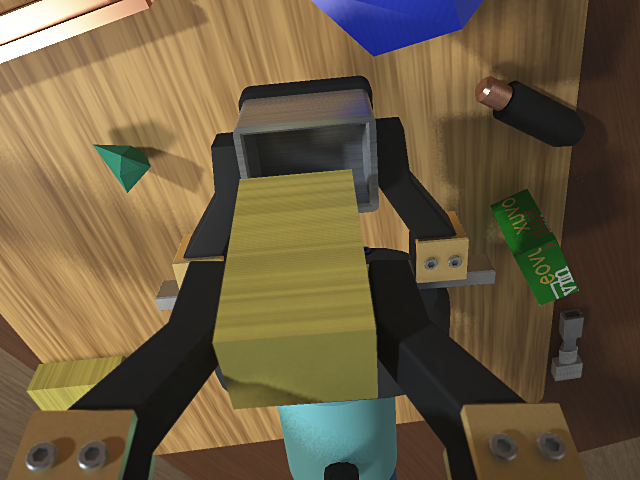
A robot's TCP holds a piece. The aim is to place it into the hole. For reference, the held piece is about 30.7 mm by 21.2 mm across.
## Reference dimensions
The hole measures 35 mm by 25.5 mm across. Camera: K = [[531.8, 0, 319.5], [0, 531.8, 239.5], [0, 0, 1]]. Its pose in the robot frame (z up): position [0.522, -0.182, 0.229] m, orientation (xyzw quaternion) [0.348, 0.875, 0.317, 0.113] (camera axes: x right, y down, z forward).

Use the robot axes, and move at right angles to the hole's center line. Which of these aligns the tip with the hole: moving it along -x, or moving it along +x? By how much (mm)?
6 mm -x
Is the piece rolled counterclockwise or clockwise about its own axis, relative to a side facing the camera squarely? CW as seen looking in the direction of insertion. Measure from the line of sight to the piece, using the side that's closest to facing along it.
Counterclockwise
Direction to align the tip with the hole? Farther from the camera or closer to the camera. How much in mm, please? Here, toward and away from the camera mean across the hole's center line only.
6 mm closer
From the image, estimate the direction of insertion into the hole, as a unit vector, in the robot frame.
[0.07, 0.09, -0.99]
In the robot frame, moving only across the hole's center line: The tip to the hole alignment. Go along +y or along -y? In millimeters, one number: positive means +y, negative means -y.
-3
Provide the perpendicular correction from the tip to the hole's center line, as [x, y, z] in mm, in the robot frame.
[-6.1, -2.7, -0.7]
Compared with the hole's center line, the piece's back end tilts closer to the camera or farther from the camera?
Farther
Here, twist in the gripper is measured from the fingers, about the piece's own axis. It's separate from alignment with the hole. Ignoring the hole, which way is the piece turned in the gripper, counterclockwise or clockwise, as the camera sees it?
It's turned counterclockwise in the gripper.
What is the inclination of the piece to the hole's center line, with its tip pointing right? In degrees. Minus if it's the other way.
-1.3
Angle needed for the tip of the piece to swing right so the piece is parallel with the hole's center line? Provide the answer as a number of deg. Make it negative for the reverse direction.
1.3
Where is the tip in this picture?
(299, 206)
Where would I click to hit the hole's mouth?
(308, 171)
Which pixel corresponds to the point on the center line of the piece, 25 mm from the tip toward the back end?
(299, 263)
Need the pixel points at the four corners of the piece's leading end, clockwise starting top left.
(239, 179), (351, 169), (355, 231), (252, 240)
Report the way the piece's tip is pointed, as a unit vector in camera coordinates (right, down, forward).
[-0.03, -0.62, 0.79]
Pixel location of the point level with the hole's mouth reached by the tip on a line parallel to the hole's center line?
(300, 190)
